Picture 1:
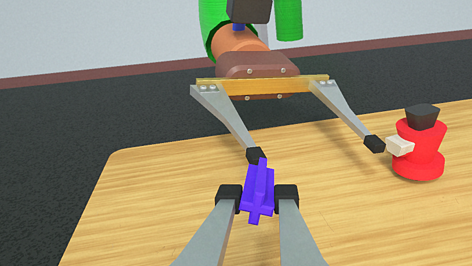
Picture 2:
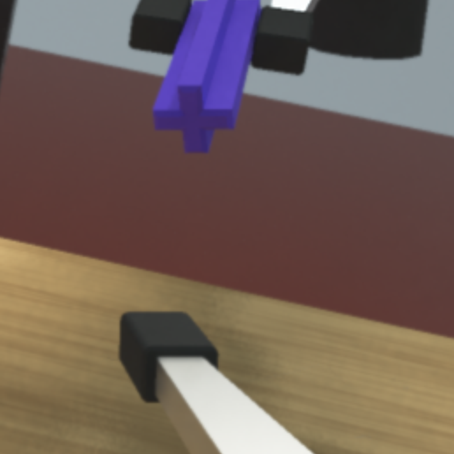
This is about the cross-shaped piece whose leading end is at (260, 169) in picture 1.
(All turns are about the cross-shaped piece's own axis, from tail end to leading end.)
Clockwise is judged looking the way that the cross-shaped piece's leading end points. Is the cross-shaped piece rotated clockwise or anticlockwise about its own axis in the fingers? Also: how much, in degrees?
12° clockwise
